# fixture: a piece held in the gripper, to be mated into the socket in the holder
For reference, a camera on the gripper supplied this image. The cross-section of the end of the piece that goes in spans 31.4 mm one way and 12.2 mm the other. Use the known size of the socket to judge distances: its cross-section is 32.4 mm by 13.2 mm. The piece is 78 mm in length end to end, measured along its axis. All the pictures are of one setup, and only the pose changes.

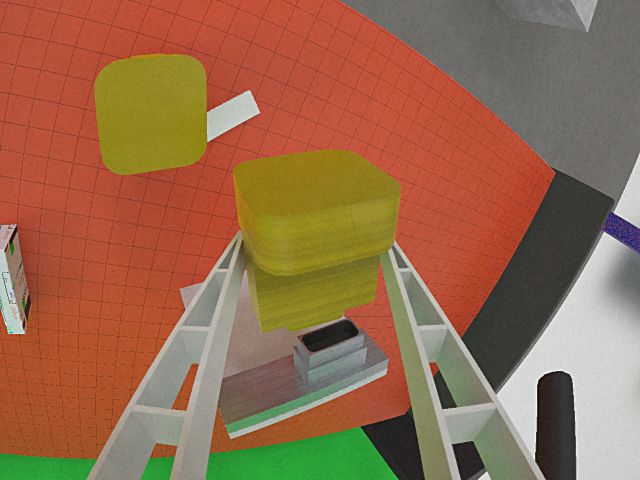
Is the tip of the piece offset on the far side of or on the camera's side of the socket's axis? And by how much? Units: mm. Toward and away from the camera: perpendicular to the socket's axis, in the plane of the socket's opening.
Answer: camera's side, 14.1 mm
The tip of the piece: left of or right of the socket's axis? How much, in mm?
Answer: left, 9.7 mm
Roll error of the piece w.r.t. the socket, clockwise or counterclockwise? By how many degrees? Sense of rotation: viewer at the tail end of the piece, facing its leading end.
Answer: clockwise, 5°

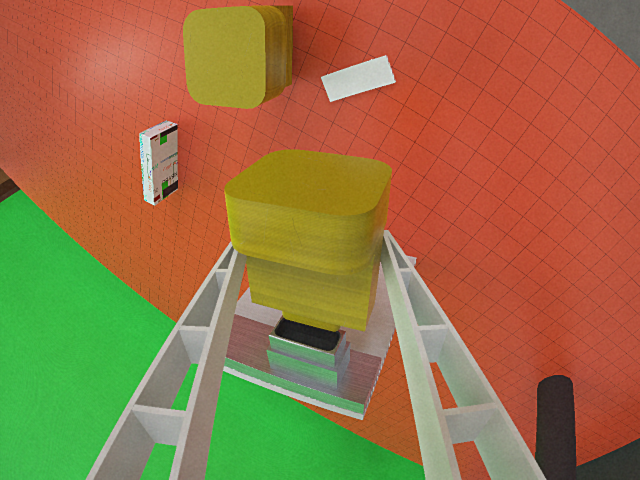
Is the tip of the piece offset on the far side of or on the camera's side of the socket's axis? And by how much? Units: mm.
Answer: far side, 3.9 mm
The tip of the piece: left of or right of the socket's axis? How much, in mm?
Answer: right, 3.7 mm
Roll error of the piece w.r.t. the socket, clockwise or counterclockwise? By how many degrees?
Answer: counterclockwise, 3°

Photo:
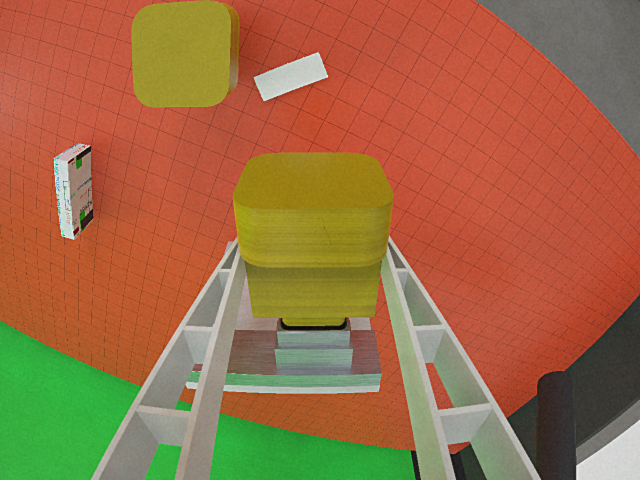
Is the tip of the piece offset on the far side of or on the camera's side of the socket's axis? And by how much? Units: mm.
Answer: 0.0 mm
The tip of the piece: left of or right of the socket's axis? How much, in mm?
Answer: 0.0 mm
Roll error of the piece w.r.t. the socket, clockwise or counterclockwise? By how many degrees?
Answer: 0°

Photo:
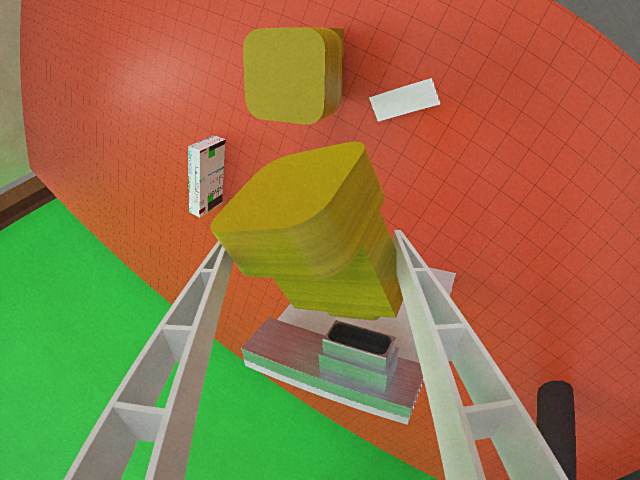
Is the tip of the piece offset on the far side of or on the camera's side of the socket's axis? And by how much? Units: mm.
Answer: far side, 1.9 mm
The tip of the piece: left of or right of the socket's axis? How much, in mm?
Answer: left, 2.1 mm
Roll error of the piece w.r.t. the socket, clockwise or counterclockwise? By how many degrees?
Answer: clockwise, 2°

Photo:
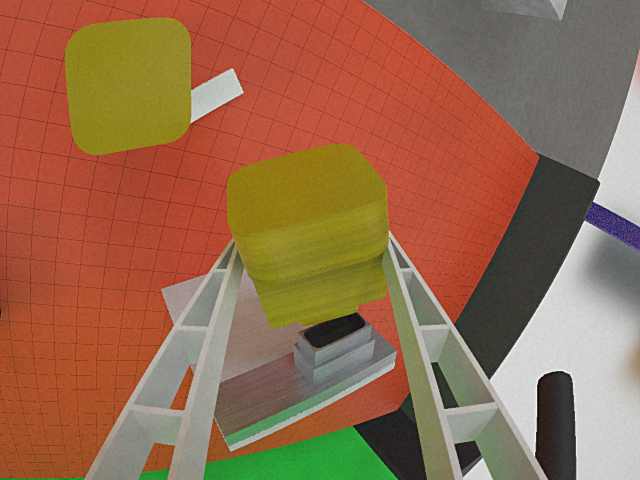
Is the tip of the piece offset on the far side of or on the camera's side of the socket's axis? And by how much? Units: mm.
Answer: far side, 2.0 mm
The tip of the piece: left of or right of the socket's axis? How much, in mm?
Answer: left, 4.4 mm
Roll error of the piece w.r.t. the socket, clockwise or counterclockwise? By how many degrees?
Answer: clockwise, 20°

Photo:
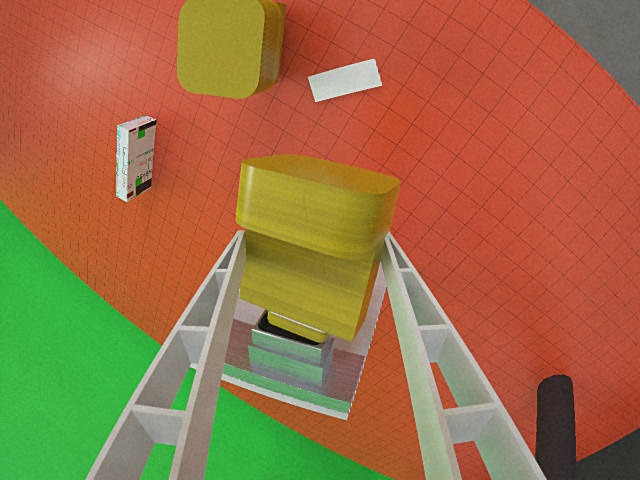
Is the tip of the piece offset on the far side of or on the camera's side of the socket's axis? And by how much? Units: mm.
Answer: camera's side, 2.4 mm
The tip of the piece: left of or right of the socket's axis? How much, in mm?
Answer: right, 3.4 mm
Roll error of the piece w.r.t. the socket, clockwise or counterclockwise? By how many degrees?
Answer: clockwise, 6°

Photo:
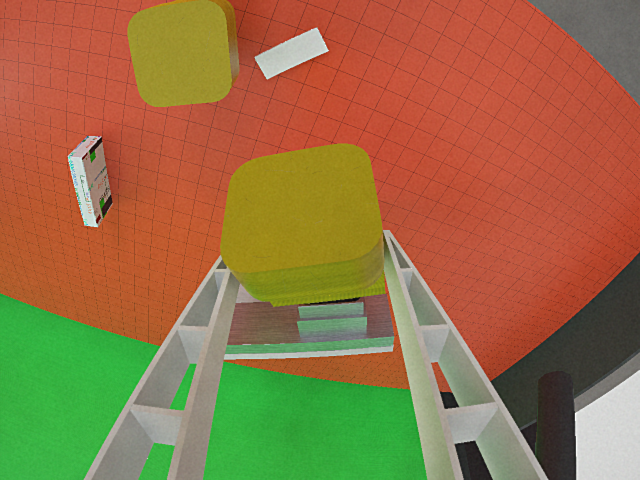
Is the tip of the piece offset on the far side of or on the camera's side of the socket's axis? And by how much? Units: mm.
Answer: camera's side, 5.2 mm
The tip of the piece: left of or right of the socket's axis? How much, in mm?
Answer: right, 0.2 mm
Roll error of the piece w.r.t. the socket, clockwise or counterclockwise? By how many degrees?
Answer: clockwise, 1°

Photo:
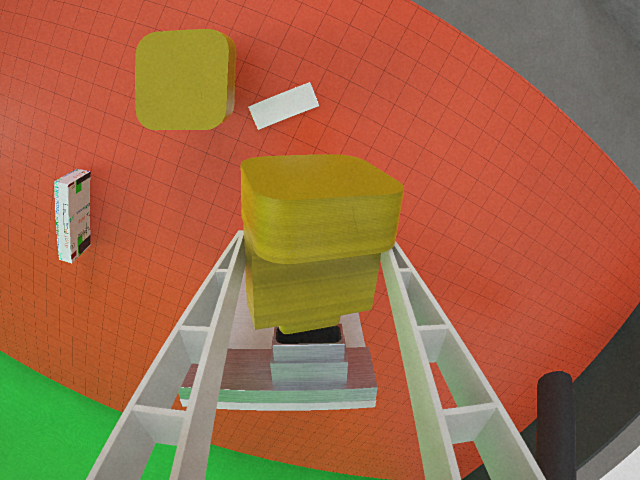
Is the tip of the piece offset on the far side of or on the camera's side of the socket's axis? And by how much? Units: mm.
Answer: camera's side, 2.1 mm
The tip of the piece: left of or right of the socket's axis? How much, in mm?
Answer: 0.0 mm
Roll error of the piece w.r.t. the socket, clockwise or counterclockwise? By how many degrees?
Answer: counterclockwise, 17°
